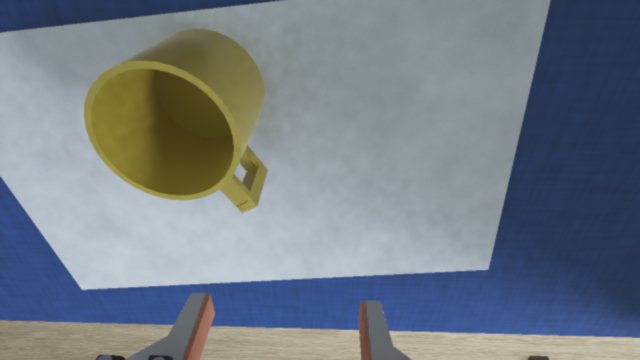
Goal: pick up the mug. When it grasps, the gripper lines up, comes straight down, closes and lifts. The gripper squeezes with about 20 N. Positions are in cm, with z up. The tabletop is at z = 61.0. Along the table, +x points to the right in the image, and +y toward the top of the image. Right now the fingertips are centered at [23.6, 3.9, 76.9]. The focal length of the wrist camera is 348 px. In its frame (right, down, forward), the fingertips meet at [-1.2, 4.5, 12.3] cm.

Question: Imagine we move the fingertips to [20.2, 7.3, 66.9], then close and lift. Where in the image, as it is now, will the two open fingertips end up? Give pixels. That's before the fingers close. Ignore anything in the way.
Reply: [193, 105] and [289, 109]

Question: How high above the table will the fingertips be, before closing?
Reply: 5.9 cm

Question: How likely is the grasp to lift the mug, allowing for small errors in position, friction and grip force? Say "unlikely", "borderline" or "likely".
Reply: likely
